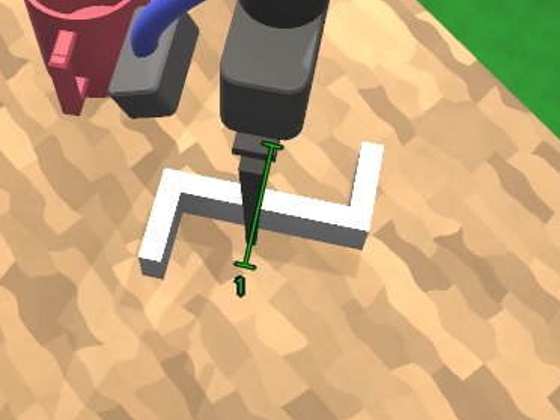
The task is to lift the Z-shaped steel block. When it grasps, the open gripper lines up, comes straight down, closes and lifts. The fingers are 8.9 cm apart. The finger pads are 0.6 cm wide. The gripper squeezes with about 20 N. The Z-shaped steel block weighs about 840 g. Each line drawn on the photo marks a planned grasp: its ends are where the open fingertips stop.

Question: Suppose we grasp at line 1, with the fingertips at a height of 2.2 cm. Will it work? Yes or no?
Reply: Yes
